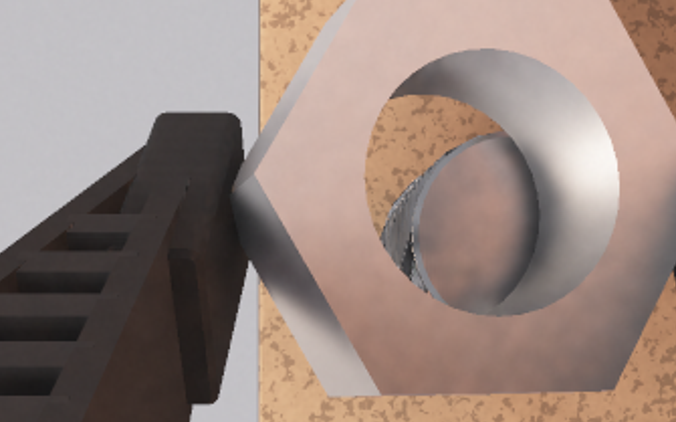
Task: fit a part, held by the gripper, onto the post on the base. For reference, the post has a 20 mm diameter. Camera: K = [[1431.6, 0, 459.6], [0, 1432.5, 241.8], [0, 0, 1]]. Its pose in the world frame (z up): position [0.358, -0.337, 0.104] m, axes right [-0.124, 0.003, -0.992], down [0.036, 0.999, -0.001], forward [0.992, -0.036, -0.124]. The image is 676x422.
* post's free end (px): [516, 234]
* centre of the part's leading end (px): [429, 210]
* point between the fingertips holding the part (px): [460, 183]
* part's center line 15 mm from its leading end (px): [487, 185]
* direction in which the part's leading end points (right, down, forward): [-0.32, 0.11, 0.94]
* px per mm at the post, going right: 10.8
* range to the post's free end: 13.1 cm
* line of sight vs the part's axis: 18.9 degrees

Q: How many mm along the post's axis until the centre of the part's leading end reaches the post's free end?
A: Hard to tell when looking along the axis: about 0 to 11 mm. A side view would help.
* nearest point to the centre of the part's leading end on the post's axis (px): [526, 231]
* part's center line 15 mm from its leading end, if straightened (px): [449, 199]
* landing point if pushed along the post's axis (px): [423, 213]

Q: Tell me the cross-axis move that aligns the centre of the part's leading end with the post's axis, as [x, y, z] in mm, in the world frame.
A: [0.0, 1.8, -8.6]

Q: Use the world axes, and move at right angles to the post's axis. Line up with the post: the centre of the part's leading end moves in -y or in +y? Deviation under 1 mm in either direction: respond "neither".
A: +y

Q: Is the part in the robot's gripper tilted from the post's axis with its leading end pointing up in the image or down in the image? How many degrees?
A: down, 4.4 degrees

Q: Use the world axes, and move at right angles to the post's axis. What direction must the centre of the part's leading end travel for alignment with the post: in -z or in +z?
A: -z

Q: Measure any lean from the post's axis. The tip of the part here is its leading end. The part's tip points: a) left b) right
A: a

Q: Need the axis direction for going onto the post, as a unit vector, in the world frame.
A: [1.00, 0.00, 0.00]

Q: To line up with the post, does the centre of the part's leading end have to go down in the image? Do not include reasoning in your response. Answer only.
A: yes

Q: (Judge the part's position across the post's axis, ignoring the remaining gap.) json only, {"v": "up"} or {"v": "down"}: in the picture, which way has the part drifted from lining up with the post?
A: {"v": "up"}
